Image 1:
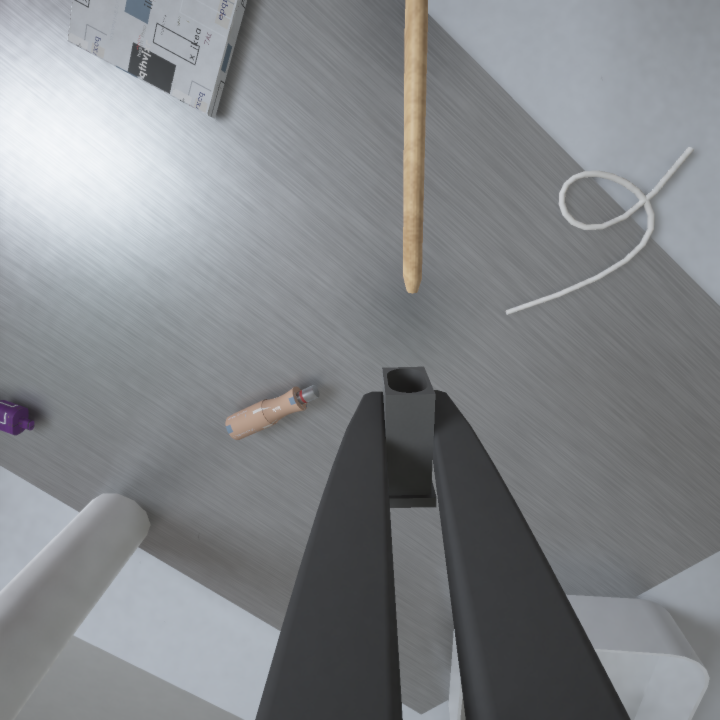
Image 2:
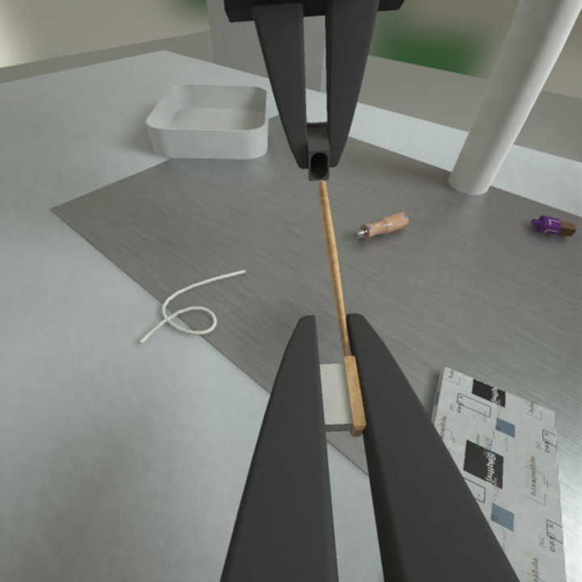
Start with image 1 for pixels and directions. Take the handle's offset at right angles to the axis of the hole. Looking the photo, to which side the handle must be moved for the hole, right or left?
Left
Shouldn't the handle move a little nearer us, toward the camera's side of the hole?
No
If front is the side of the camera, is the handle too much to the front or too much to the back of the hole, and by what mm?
Too much to the front, 2.6 mm.
